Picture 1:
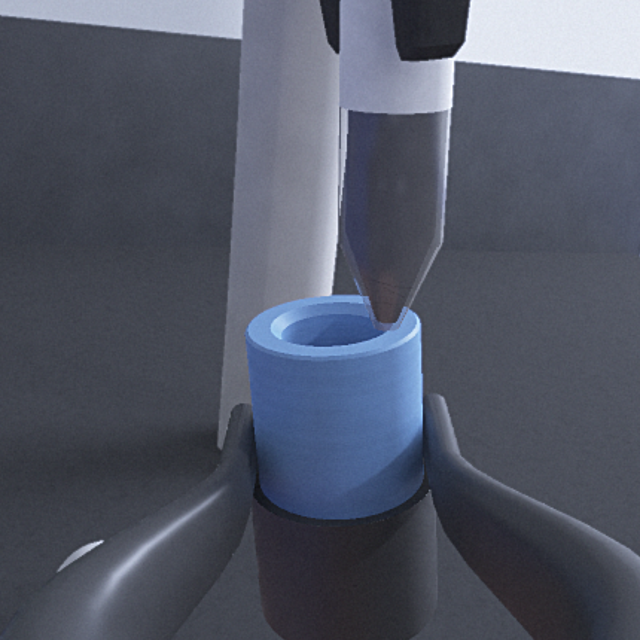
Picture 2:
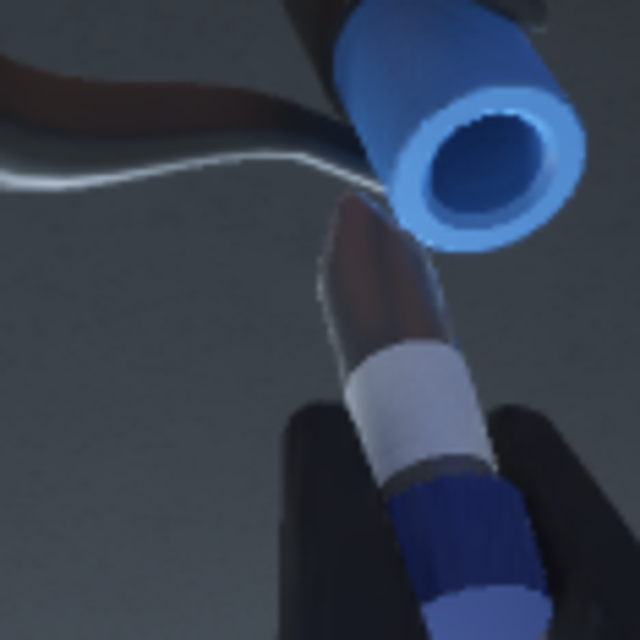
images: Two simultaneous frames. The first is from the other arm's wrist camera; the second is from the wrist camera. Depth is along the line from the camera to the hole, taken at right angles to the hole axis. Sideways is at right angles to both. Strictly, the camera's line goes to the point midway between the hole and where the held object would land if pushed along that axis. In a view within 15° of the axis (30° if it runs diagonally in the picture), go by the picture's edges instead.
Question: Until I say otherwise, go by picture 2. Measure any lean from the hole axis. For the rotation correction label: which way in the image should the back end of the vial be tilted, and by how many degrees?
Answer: Right, 4°
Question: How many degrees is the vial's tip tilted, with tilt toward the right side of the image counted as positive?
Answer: 4°
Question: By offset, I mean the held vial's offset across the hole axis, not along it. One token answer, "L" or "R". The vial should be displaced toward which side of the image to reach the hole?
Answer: R
